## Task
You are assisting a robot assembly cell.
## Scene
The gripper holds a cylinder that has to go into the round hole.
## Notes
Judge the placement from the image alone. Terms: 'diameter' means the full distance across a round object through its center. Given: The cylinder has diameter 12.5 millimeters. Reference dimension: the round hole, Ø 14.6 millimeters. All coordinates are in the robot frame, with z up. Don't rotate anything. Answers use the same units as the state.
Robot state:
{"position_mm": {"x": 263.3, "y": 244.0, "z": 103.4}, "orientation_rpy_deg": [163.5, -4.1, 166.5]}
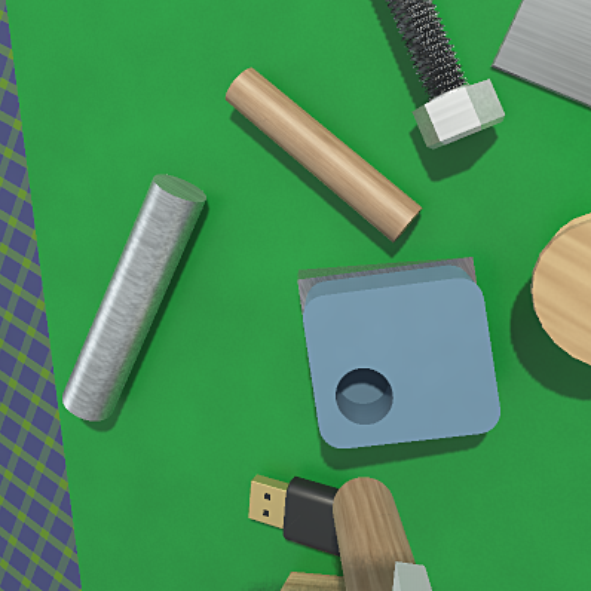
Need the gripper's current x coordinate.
263.3
